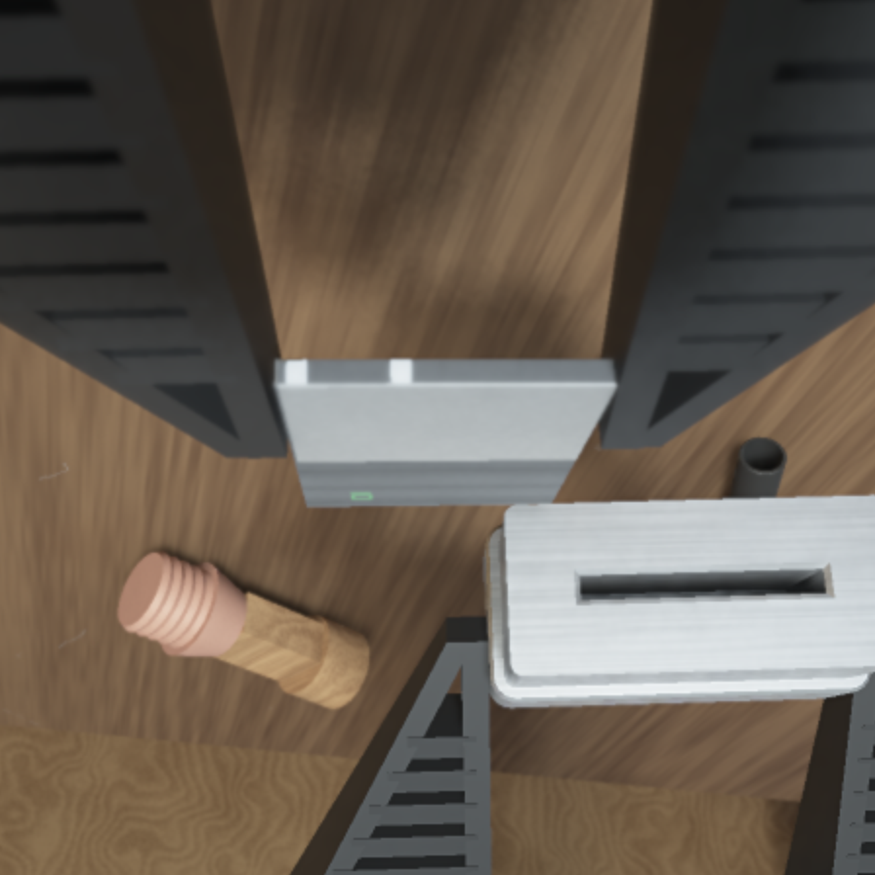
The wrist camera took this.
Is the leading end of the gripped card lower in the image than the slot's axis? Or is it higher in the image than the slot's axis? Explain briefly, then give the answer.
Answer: Leading end at (429, 495), slot at (704, 583)
Gap along the axis ≈ 2.5 mm
Pushed straight in, it lands at (430, 502)
Its miss has a component of 81.1 px up in the image
Scale that way ≈ 9.84 px/mm
Offset = 81.1 / 9.84 = 8.2 mm
Answer: higher

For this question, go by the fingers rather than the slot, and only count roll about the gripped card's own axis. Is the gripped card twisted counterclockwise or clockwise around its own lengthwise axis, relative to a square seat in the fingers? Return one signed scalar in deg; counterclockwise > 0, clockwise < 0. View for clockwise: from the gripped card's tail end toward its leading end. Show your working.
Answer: Across its leading end, its midline runs from (307, 496) to (550, 494)
Square in the fingers, that would run from (307, 496) to (550, 494)
So it's rolled about 0°
Answer: 0

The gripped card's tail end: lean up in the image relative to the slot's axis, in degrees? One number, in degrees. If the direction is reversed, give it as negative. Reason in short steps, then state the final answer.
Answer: Leading end at (429, 495)
30 mm back along its center line: (446, 382)
If it were straight, that would be at (420, 389)
The difference has a component of 7.3 px up in the image
At about 13.05 px/mm, that's 7.3 / 13.05 = 0.6 mm
Its tail end leans asin(0.6 / 30) = 1° that way, so its leading end points down in the image
Answer: 1

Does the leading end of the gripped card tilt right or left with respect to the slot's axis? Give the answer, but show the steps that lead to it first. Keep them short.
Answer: Leading end at (429, 495)
30 mm back along its center line: (446, 382)
If it were straight, that would be at (420, 389)
The difference has a component of 25.2 px right
At about 13.94 px/mm, that's 25.2 / 13.94 = 1.8 mm
Its tail end leans asin(1.8 / 30) = 3° that way, so its leading end points left
Answer: left

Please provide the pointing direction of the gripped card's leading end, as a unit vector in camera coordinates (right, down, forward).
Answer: [-0.07, 0.32, 0.94]

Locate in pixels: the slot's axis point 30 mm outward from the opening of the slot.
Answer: (799, 510)

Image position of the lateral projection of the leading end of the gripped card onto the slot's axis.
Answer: (709, 578)
